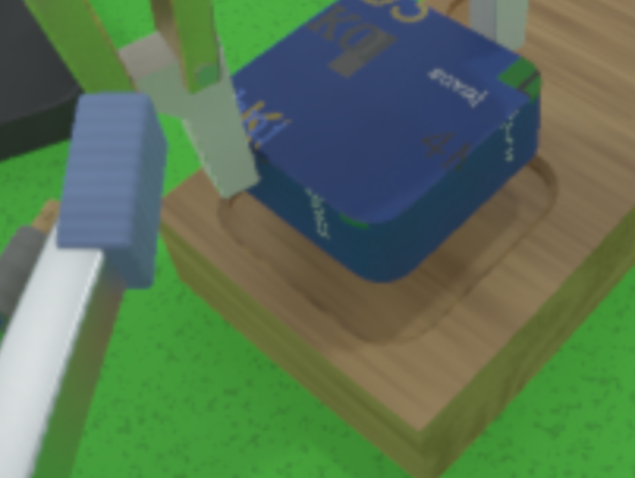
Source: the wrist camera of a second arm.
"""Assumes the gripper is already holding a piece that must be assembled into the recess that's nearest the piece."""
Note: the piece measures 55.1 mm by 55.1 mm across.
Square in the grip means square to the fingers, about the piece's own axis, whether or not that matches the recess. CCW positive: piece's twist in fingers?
+14°
